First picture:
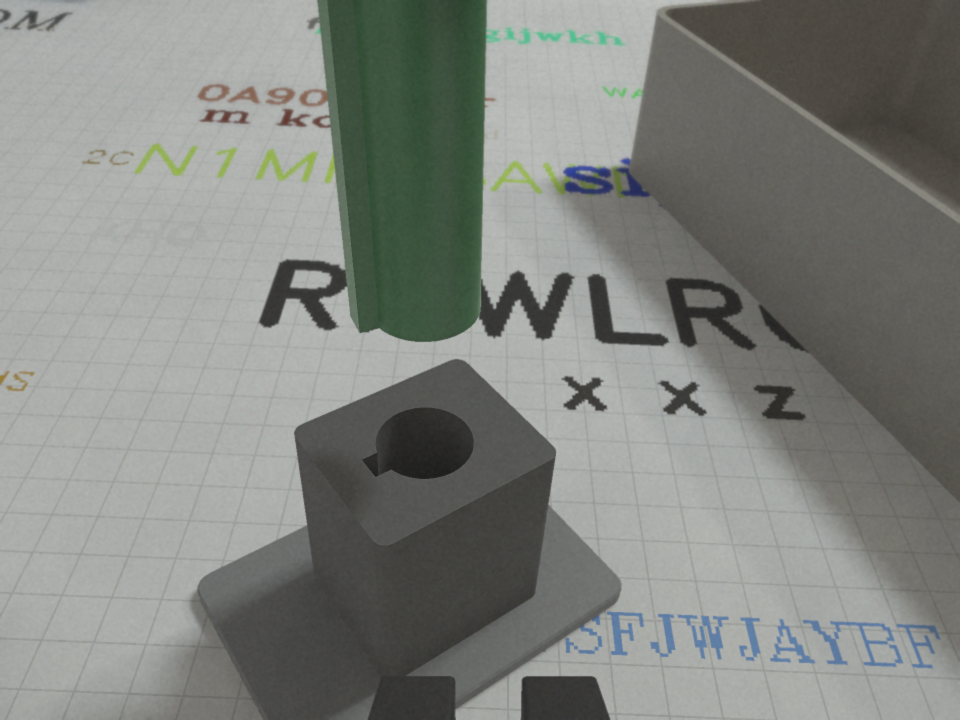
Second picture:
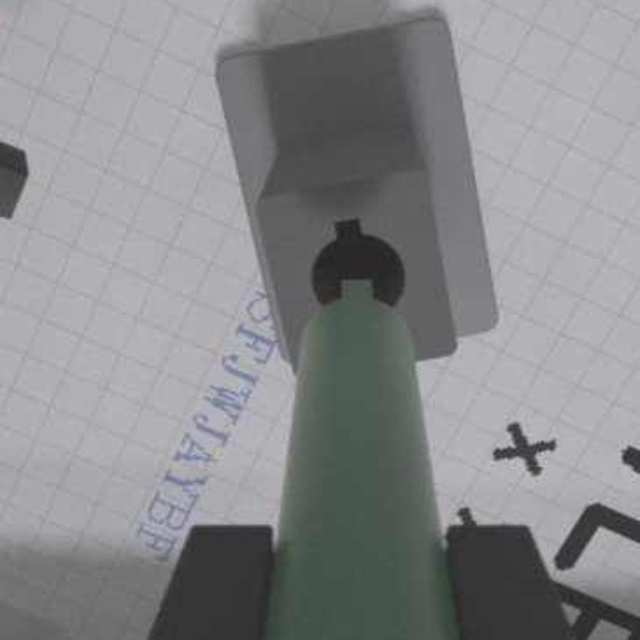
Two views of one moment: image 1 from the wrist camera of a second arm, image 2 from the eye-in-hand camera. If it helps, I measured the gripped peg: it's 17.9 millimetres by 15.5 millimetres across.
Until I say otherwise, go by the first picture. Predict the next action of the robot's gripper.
Twist the gripped peg 11° counterclockwise, as seen from its back end. Then push it straight in.
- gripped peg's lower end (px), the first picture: x=425, y=306
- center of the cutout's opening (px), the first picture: x=424, y=441
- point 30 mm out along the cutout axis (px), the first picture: x=425, y=289
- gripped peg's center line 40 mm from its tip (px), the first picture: x=415, y=12
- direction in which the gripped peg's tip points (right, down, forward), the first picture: [-0.02, 0.76, 0.65]
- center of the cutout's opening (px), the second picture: x=358, y=278
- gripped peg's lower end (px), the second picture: x=356, y=349
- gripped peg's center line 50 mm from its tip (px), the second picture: x=360, y=585
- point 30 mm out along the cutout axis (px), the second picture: x=357, y=358
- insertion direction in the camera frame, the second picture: [0.01, -0.25, 0.97]
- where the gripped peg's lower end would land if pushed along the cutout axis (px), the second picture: x=357, y=278
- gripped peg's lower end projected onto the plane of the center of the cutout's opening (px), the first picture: x=424, y=442
